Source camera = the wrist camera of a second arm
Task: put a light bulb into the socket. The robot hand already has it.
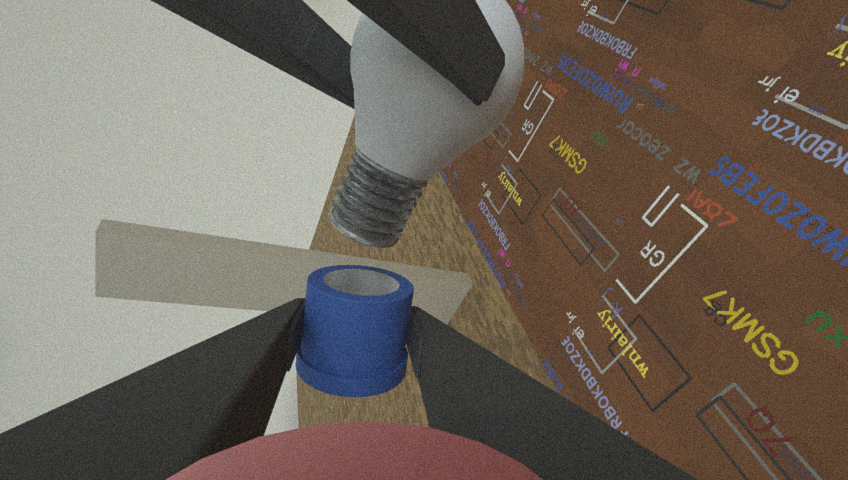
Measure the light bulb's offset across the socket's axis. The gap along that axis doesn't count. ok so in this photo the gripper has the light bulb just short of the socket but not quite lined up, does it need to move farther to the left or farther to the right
farther to the right
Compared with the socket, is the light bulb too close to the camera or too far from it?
Too close
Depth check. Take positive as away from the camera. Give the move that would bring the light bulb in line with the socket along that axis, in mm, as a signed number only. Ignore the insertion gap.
+5.2
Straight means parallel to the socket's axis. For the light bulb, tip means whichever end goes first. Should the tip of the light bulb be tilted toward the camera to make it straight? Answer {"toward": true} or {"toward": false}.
{"toward": true}
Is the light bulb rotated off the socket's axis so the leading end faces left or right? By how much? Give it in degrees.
16° left
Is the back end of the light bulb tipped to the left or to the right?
right
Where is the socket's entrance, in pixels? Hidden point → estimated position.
(361, 281)
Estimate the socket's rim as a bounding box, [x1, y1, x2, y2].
[323, 268, 399, 295]
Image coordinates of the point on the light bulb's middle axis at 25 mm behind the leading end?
(393, 162)
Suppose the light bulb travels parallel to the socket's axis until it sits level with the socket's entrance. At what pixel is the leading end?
(356, 285)
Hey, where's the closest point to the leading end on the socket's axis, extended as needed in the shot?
(368, 225)
